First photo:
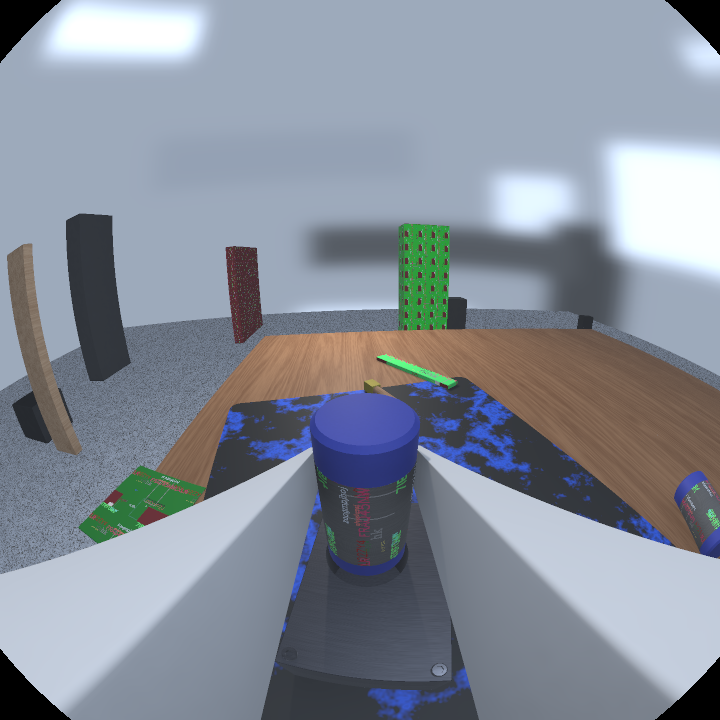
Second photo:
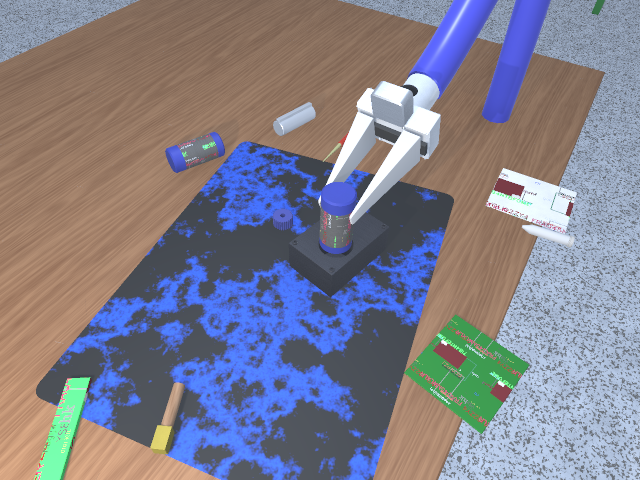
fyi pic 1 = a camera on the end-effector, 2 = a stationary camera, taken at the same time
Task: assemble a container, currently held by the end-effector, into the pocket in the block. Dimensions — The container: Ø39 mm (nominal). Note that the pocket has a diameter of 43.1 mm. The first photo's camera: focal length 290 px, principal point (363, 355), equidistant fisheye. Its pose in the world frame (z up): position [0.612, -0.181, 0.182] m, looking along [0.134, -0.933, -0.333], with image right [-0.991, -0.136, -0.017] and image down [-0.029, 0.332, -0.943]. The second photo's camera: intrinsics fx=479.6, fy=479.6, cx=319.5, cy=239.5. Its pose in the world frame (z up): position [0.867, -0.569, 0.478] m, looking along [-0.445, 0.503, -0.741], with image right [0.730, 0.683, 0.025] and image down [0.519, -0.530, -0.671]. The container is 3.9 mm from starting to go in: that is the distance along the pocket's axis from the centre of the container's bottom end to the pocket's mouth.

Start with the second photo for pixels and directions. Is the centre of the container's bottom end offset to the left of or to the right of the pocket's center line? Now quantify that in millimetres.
0.7 mm left

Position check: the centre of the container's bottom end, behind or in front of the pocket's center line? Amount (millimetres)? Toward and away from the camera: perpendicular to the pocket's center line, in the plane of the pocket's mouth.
1.4 mm in front
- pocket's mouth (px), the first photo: (367, 552)
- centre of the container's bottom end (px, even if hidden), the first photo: (366, 546)
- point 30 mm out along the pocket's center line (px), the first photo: (366, 518)
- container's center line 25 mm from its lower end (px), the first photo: (366, 517)
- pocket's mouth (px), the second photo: (336, 244)
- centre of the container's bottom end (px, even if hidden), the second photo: (335, 242)
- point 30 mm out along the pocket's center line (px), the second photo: (337, 227)
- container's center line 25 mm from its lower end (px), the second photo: (336, 228)
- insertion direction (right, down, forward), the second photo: [-0.03, 0.67, 0.74]
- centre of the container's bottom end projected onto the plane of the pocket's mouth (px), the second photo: (335, 244)
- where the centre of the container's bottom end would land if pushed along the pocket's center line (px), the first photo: (366, 549)

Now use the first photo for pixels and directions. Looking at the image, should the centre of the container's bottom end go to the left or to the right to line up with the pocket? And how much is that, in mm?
0.1 mm right
